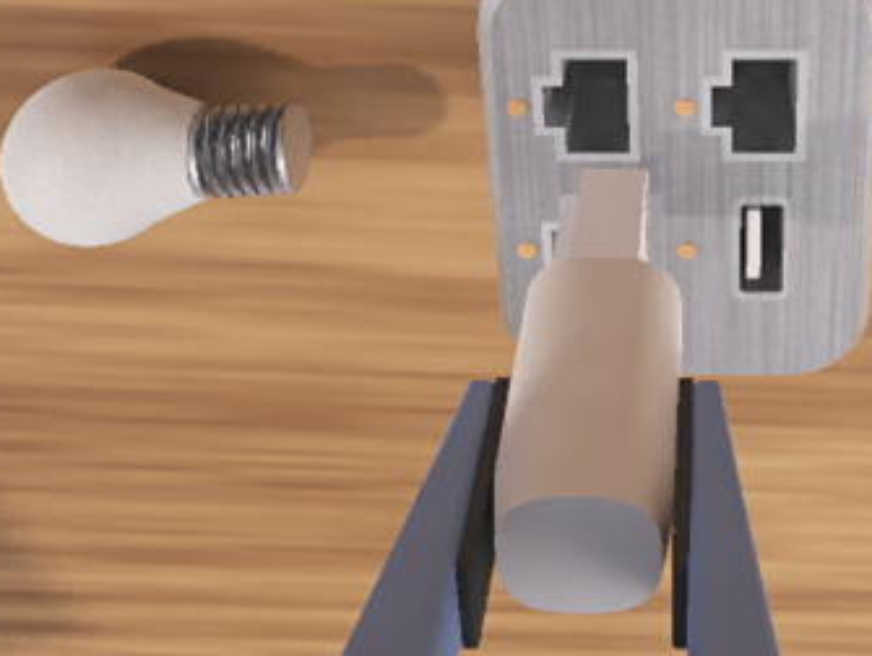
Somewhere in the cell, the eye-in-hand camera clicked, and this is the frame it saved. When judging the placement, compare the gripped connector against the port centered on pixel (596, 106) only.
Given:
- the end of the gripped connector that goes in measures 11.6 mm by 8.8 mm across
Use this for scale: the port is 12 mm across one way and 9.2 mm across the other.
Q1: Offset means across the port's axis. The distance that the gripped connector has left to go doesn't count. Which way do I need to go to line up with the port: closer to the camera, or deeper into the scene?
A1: Closer to the camera.
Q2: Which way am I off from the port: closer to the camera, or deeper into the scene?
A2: Deeper into the scene.
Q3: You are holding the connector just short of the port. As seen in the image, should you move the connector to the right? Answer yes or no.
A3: No
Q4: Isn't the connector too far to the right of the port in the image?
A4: Yes
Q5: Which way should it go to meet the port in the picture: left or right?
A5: Left
